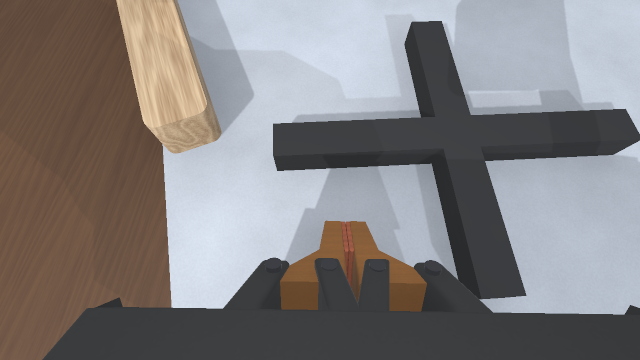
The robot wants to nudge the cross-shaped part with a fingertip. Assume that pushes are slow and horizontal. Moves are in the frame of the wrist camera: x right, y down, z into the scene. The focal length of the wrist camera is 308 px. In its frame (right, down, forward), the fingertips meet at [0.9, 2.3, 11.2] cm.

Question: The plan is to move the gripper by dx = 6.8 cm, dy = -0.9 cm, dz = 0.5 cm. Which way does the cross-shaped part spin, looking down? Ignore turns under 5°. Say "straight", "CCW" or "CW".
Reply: CCW

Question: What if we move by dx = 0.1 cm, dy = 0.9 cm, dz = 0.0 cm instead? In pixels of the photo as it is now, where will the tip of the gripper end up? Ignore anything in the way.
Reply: [347, 265]

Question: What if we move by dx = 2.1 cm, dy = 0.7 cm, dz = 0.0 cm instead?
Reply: [401, 259]

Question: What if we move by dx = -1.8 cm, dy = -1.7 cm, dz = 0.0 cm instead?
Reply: [294, 195]
